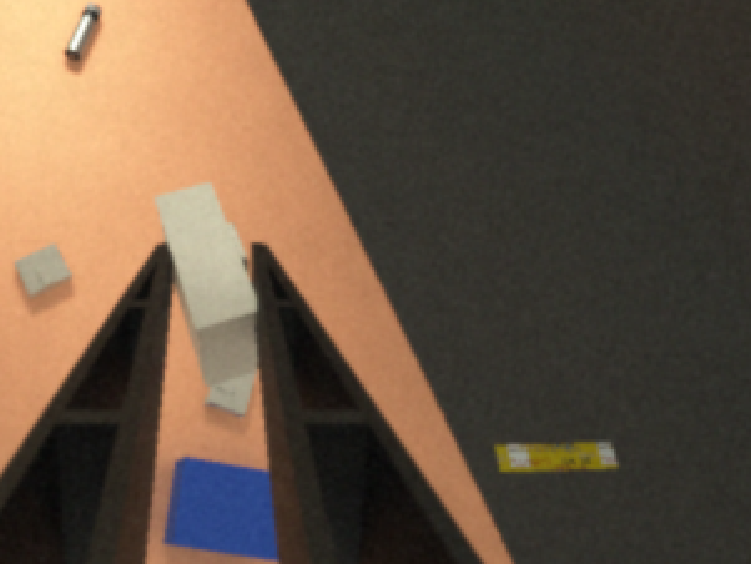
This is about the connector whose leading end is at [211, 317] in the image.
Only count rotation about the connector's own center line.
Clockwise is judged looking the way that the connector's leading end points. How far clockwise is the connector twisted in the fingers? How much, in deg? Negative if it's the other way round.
-17
